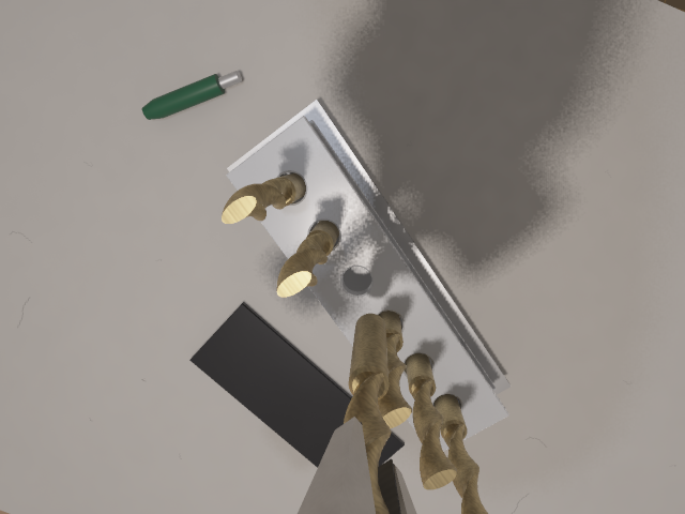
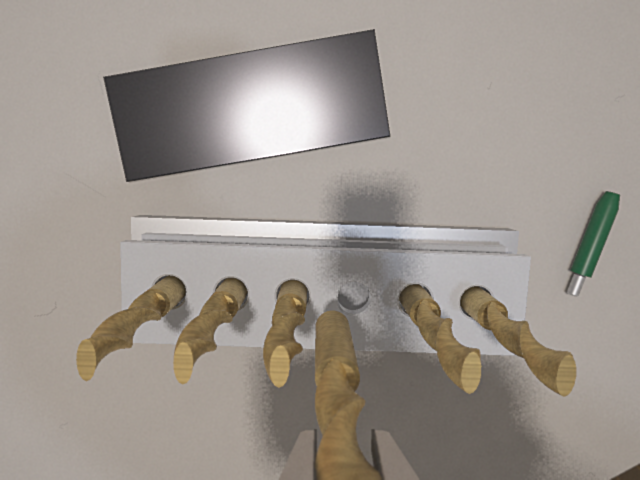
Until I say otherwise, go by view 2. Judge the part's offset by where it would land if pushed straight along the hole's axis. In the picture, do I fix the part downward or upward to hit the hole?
Fix it upward in the picture.
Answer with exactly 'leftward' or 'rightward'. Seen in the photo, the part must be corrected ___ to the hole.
rightward
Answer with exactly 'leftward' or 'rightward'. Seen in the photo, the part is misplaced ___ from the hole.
leftward
